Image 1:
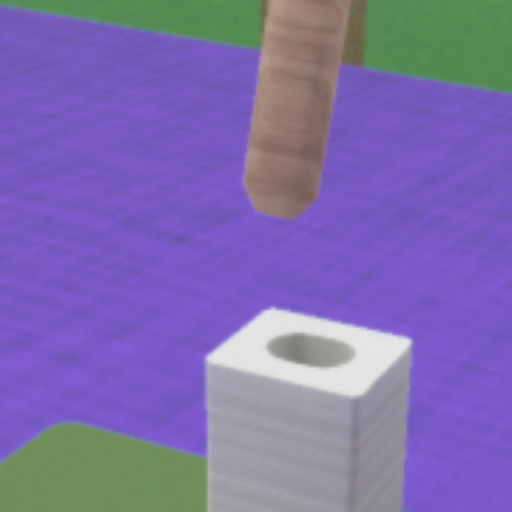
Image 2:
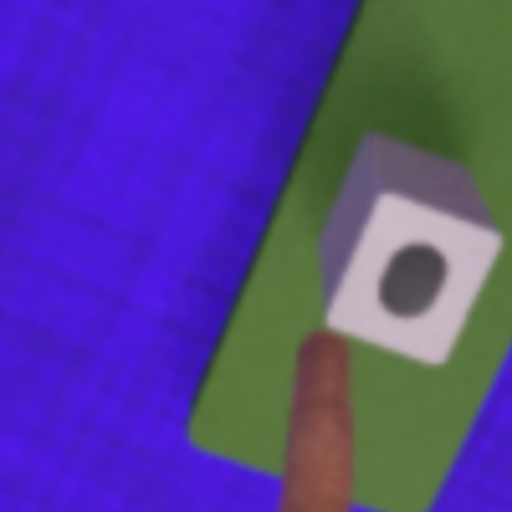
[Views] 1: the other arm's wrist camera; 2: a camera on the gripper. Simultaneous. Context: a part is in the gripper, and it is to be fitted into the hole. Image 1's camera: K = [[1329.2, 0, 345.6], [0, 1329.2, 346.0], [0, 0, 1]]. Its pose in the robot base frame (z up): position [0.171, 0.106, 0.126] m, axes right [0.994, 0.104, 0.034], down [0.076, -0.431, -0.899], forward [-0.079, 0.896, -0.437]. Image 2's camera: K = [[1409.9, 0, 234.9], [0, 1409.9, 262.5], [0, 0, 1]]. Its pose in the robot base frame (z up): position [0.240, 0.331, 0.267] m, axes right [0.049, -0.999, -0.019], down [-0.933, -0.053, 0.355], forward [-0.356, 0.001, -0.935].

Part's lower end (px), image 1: (276, 211)
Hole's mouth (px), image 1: (310, 350)
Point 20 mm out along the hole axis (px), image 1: (313, 235)
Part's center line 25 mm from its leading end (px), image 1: (299, 65)
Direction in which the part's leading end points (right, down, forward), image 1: [-0.17, 0.91, 0.39]
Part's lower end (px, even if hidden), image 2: (323, 359)
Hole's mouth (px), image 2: (412, 281)
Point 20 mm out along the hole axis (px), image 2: (424, 325)
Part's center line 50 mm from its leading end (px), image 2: (317, 467)
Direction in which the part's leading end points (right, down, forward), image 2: [0.08, -0.23, 0.97]
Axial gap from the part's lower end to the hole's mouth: 17 mm
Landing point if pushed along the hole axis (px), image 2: (319, 318)
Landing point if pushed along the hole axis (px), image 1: (275, 306)

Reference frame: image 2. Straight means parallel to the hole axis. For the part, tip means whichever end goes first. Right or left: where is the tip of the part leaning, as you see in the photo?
right

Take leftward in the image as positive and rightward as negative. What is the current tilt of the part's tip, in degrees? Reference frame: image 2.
-2°

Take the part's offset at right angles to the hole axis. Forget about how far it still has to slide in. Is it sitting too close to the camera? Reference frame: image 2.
No

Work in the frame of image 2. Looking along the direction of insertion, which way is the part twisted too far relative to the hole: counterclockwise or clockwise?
counterclockwise

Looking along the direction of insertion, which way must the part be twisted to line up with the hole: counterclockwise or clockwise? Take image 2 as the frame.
clockwise

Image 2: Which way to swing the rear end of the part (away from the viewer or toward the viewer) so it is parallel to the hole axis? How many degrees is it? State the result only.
Away, 8 deg

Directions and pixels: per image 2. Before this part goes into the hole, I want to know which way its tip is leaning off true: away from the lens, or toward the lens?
Away from the lens
